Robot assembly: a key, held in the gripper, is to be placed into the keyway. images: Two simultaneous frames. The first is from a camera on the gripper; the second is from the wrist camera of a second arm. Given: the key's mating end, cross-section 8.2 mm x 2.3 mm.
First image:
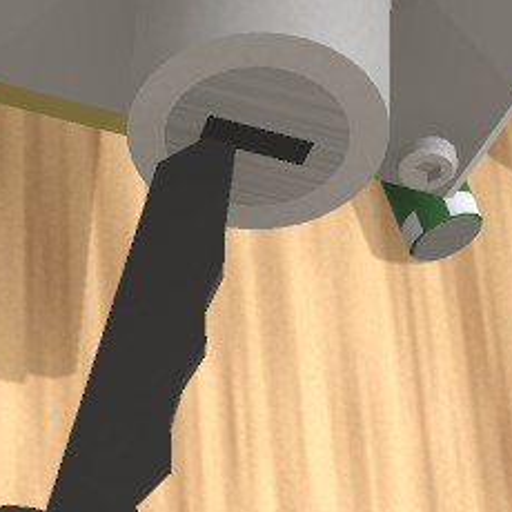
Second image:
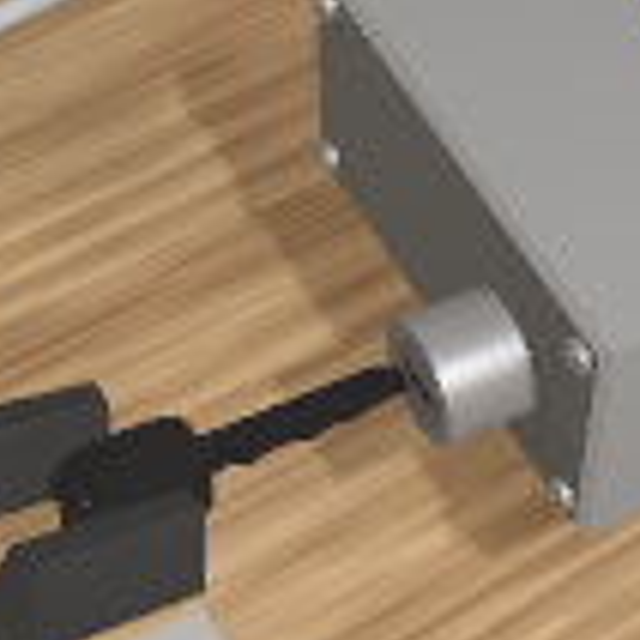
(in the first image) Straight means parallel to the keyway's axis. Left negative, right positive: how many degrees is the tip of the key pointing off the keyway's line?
13°
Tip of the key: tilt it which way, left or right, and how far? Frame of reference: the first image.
13° to the left
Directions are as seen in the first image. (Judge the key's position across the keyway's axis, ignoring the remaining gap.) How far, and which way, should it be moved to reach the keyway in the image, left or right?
2.8 mm right
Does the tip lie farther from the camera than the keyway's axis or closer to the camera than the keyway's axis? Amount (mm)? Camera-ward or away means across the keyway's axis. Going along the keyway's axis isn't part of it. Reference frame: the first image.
0.4 mm farther
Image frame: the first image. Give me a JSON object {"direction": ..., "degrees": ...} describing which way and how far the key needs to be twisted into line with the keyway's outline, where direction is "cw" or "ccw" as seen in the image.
{"direction": "cw", "degrees": 15}
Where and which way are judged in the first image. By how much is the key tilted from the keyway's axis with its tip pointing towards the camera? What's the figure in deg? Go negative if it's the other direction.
10
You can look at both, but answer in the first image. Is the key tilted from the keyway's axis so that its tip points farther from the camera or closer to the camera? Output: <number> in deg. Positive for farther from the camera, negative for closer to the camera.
-10
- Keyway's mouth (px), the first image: [256, 140]
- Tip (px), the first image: [219, 150]
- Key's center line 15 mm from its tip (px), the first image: [164, 326]
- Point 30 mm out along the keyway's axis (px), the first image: [238, 486]
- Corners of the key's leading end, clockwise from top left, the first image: [204, 137], [236, 145], [234, 162], [204, 154]
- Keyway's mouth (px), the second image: [417, 384]
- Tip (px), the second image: [405, 378]
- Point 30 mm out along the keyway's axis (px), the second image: [231, 460]
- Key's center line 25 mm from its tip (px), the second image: [247, 441]
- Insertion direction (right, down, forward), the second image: [0.87, -0.39, 0.30]
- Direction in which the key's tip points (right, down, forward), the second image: [0.93, -0.37, 0.02]
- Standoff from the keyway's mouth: 0.6 mm
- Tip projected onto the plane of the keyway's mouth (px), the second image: [409, 377]
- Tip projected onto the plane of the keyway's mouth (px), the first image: [220, 143]
